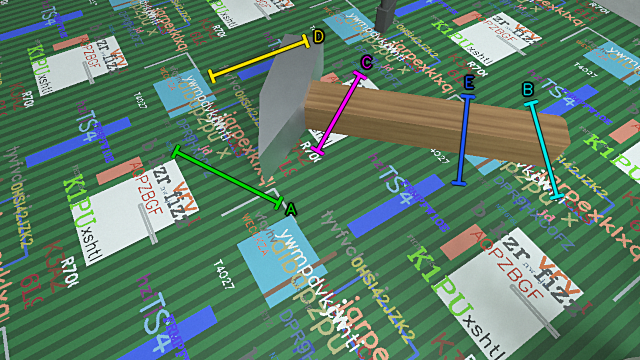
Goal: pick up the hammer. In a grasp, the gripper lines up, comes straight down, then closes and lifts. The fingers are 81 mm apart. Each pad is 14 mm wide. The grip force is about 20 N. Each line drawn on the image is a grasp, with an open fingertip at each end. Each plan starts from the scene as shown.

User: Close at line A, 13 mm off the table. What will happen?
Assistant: The fingers miss it, and close on air.

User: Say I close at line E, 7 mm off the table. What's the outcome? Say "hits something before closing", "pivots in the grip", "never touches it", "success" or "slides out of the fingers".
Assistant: pivots in the grip
